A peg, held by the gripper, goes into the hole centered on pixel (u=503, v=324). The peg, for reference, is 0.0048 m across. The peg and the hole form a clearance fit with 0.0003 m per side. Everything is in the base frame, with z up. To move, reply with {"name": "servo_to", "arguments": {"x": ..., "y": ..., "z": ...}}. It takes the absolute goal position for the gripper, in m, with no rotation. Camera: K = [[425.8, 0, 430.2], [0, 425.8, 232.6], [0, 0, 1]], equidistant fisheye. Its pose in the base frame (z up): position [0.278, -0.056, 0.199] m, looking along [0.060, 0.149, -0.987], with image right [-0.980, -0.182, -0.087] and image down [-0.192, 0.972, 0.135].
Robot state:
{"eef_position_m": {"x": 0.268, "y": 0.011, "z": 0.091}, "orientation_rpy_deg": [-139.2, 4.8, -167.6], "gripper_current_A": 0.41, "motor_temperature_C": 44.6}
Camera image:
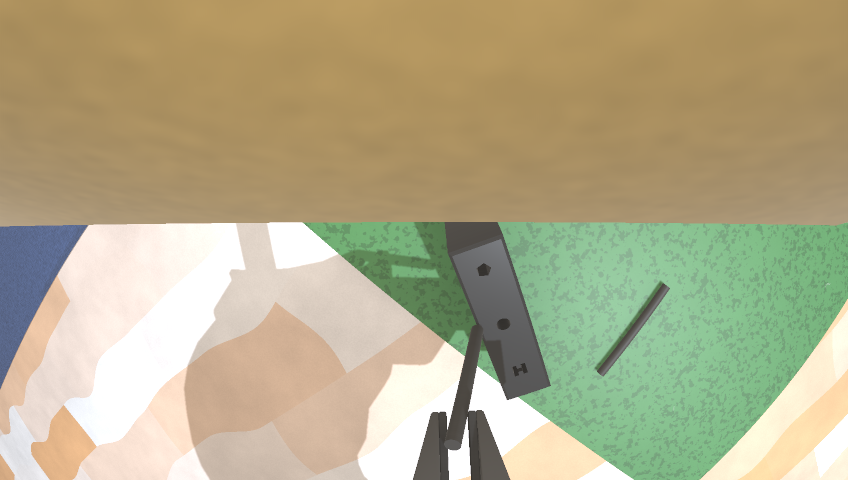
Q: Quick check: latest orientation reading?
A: [-139.2, 4.8, -167.6]
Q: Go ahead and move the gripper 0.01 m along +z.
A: {"name": "servo_to", "arguments": {"x": 0.268, "y": 0.011, "z": 0.101}}
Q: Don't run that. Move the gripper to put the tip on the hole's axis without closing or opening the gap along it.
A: {"name": "servo_to", "arguments": {"x": 0.258, "y": 0.007, "z": 0.091}}
